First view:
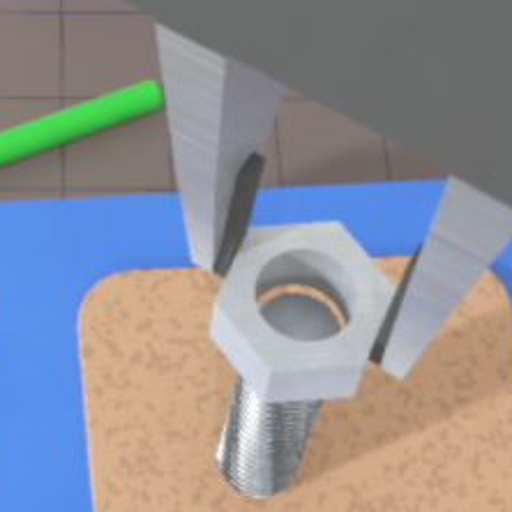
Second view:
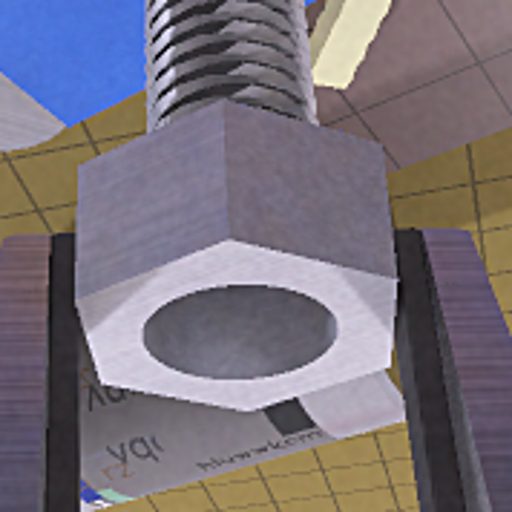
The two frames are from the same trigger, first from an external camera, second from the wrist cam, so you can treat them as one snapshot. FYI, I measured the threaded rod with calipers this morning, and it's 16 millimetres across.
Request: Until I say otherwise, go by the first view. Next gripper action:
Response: Swing the held nut's tail end 2 degrees to the far side, pivoting on its leading end. Then push it straight on.
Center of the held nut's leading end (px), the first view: [296, 329]
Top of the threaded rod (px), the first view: [297, 332]
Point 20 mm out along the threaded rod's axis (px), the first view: [314, 276]
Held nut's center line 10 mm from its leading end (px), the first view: [303, 304]
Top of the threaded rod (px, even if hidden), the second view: [236, 194]
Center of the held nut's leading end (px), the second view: [233, 201]
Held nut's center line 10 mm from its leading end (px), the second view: [238, 298]
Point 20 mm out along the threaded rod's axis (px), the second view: [248, 390]
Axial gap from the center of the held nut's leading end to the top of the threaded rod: 1 mm
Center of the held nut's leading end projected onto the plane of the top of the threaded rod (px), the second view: [233, 194]
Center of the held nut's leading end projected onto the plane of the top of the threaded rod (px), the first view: [296, 331]
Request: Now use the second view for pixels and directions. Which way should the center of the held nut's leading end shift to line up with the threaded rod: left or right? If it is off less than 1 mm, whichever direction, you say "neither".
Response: neither
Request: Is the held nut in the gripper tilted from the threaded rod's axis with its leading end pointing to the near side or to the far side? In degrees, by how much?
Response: Near side, 2 degrees
